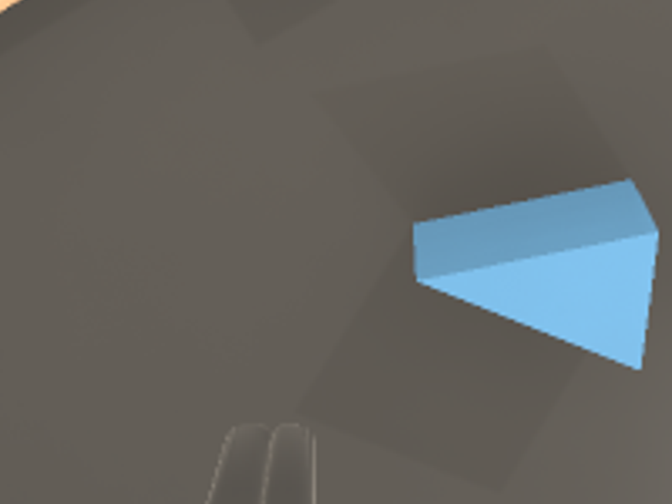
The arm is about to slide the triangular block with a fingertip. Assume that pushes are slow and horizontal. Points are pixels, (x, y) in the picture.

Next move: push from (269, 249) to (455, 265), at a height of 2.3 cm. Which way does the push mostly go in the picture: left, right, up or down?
right

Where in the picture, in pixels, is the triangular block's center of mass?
(562, 264)

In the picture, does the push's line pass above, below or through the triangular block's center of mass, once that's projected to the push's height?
Through it

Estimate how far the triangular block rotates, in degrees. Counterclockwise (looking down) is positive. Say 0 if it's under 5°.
0
